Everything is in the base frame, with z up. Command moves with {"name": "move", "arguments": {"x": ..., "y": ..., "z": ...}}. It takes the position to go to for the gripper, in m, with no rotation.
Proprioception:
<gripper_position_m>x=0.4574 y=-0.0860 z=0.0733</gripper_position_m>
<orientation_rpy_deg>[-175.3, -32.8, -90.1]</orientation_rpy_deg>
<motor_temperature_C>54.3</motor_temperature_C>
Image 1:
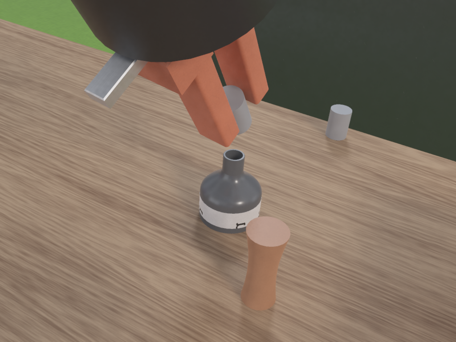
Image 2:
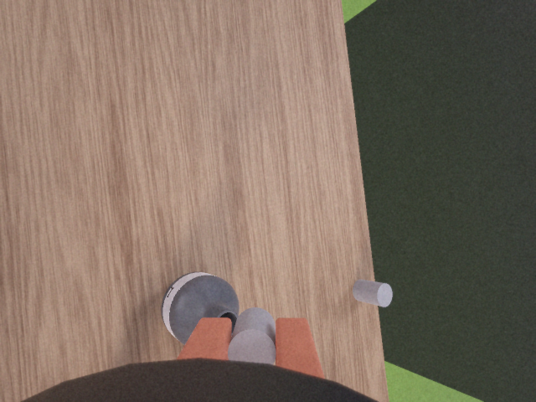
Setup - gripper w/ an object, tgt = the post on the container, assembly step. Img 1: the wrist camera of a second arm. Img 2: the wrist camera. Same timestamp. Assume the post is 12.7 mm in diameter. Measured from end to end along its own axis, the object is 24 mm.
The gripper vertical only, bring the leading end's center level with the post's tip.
{"name": "move", "arguments": {"x": 0.4574, "y": -0.0860, "z": 0.0544}}
